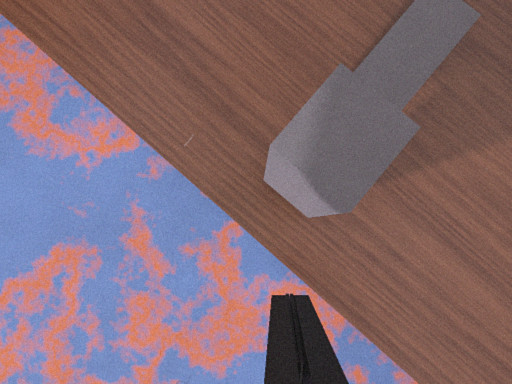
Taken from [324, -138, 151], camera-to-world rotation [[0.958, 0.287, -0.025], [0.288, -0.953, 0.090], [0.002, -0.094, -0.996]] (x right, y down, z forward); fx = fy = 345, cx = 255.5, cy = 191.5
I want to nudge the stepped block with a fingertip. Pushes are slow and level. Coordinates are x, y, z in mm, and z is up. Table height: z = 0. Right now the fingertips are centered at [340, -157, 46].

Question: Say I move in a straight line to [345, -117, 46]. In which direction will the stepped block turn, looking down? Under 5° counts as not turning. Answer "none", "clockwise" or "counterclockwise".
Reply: none

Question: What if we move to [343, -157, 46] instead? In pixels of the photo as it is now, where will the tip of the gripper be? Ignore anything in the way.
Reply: [296, 306]
